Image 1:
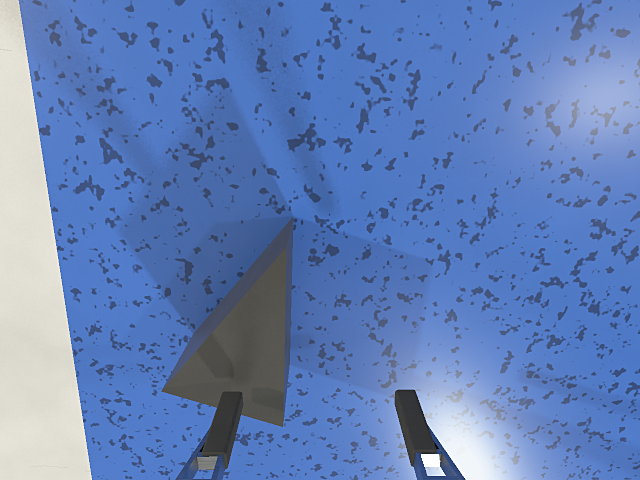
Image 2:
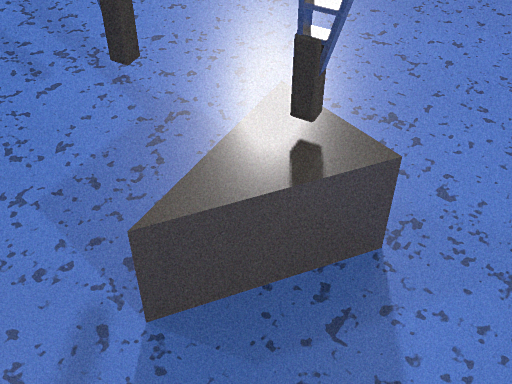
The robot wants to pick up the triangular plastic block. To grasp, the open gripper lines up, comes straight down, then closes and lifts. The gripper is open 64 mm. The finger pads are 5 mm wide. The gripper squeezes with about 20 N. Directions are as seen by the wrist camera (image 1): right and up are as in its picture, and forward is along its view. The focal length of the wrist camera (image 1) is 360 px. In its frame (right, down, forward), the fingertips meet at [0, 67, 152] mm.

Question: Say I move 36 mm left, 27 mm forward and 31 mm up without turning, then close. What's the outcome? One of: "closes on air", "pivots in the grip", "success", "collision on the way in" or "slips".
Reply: success
